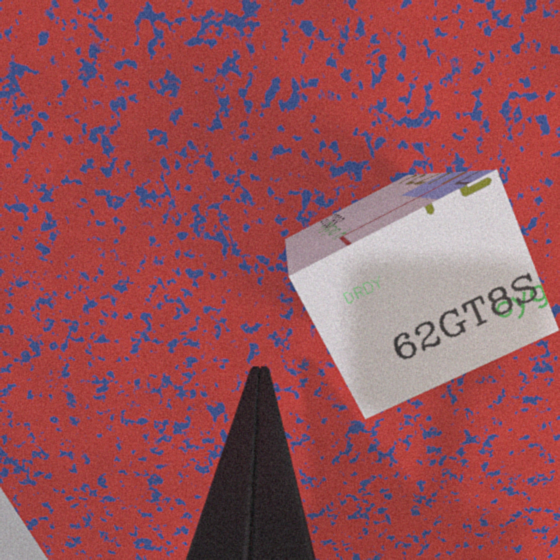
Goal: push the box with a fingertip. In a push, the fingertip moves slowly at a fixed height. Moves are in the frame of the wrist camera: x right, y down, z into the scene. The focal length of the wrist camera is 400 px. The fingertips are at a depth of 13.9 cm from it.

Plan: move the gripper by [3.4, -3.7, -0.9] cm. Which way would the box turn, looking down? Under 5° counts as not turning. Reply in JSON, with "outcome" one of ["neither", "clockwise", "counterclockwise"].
{"outcome": "clockwise"}

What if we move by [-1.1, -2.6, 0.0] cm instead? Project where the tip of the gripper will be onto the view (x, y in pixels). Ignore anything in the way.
[228, 295]

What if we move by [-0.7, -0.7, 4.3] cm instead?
[249, 332]

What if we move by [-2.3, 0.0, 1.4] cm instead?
[200, 361]

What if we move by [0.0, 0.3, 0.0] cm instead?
[260, 377]

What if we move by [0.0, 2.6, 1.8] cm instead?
[262, 425]

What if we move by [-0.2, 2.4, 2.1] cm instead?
[257, 418]

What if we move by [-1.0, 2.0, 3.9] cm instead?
[242, 394]

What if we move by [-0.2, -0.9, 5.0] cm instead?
[261, 327]
